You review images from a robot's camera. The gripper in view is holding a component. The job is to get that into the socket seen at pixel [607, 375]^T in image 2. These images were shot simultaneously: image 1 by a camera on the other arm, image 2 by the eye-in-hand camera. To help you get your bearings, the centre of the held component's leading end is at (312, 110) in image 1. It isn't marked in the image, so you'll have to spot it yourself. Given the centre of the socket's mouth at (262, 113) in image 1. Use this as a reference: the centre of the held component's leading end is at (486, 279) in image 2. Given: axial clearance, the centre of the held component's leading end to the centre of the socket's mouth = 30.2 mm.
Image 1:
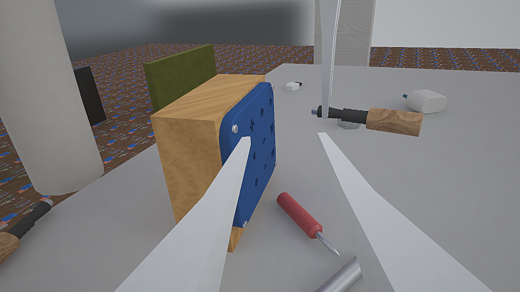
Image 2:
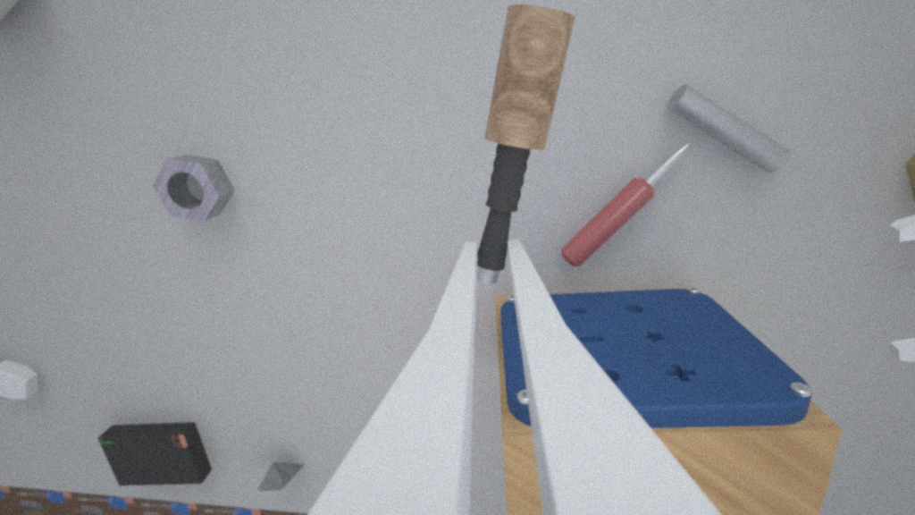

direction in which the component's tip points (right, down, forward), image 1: [-0.85, -0.19, 0.49]
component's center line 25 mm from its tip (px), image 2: (502, 203)
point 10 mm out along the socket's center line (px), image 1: (276, 113)

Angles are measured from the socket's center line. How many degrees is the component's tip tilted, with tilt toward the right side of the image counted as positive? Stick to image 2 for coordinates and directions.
-14°
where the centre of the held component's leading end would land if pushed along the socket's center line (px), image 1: (275, 108)
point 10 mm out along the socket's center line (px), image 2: (608, 347)
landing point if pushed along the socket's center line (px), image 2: (491, 360)
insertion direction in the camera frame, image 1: [-0.95, -0.09, 0.29]

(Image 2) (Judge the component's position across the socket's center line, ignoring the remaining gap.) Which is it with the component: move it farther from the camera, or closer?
Move it closer to the camera, 6 mm.

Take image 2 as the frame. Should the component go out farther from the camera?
No
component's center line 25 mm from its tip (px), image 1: (344, 114)

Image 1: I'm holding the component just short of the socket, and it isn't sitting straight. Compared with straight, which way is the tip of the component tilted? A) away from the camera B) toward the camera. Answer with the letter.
A

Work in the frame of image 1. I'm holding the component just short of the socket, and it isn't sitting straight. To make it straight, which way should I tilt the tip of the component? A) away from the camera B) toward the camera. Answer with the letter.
B
